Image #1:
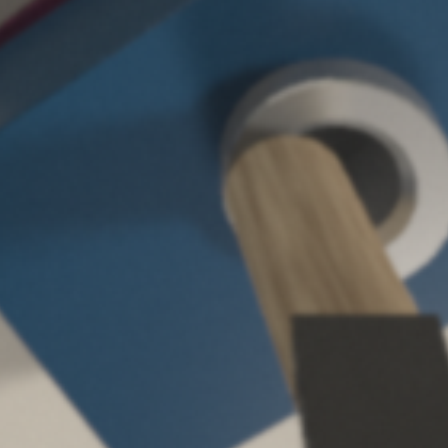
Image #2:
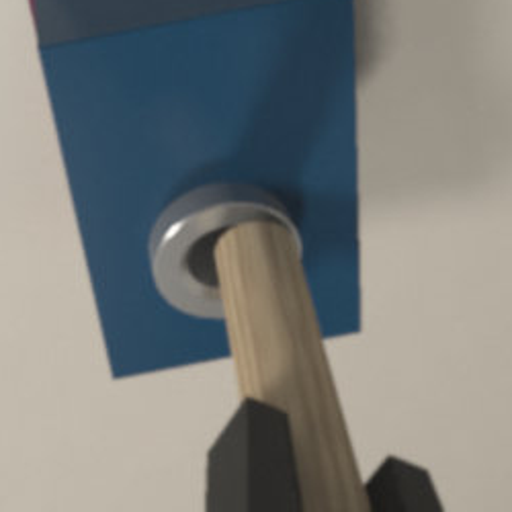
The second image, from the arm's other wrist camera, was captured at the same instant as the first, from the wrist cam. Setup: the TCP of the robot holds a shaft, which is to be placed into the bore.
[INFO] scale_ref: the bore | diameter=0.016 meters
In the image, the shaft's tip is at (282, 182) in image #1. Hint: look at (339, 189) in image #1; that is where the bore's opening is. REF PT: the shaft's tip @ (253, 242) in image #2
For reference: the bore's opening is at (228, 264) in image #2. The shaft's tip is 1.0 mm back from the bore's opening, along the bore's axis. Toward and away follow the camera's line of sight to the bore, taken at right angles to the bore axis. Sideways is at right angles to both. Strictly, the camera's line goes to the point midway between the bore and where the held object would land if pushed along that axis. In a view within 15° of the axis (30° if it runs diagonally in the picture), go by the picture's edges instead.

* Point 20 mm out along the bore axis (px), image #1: (364, 282)
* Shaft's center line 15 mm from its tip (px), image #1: (312, 253)
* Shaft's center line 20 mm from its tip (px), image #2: (273, 331)
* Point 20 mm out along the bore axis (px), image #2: (256, 345)
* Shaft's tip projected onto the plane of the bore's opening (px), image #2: (252, 238)
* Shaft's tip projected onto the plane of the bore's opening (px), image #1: (281, 178)

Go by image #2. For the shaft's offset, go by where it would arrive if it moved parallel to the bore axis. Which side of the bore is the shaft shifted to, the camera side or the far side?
The camera side, 4 mm.

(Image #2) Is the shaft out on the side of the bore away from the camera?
No

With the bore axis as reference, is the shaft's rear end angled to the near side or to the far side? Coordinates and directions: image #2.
Far side

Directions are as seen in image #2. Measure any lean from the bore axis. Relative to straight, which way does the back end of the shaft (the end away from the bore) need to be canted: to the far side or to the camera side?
Camera side

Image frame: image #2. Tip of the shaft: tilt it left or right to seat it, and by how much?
Left by 7.1°

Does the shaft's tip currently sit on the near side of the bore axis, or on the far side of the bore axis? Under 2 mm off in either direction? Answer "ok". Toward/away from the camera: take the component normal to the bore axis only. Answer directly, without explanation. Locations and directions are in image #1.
Near side

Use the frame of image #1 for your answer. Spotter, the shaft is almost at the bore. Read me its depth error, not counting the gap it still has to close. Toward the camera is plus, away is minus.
+3 mm
